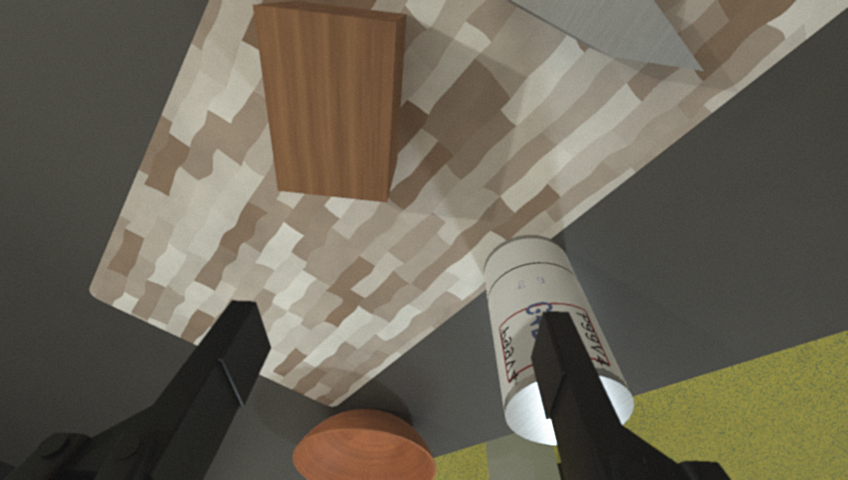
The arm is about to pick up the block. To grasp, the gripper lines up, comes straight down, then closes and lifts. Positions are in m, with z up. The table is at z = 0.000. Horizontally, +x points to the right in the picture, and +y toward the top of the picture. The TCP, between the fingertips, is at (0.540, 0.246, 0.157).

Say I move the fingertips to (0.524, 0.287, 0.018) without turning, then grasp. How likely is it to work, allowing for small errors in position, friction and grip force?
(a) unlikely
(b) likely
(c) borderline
a
